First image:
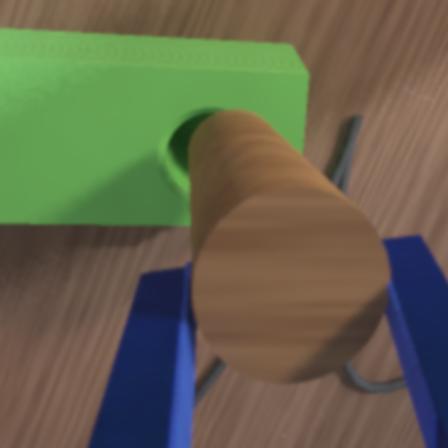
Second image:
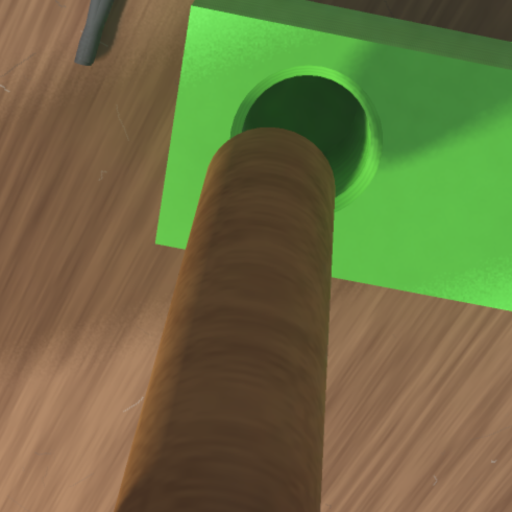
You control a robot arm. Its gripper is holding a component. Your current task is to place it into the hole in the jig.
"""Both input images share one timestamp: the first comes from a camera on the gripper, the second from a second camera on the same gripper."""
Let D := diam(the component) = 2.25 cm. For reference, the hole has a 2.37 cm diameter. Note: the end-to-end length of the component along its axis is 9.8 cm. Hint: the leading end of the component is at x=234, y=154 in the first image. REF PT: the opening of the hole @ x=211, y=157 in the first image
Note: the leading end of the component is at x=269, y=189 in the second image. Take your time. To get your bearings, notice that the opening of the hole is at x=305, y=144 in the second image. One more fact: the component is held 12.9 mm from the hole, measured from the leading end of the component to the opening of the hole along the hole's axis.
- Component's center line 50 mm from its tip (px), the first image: x=253, y=196
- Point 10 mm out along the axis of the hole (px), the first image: x=211, y=171
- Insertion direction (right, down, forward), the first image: [-0.15, -0.23, 0.96]
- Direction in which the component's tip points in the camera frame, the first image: [-0.18, -0.04, 0.98]
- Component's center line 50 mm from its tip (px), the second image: x=242, y=360
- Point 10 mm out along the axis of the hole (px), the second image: x=307, y=159
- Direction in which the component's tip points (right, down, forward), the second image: [0.10, -0.62, 0.78]
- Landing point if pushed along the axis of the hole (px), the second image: x=270, y=169
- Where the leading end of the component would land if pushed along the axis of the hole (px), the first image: x=232, y=138

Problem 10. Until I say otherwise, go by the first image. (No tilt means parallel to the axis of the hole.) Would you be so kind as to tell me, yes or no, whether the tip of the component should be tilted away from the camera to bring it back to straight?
No

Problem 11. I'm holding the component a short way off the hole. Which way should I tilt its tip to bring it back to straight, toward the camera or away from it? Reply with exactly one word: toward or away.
toward

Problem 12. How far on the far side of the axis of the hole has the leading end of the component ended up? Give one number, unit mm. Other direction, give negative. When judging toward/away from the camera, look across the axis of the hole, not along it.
-5

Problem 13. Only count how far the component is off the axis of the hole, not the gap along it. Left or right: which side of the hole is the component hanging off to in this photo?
right

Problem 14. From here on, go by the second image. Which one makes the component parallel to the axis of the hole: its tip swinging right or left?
Left

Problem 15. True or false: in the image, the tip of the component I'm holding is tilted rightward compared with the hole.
True
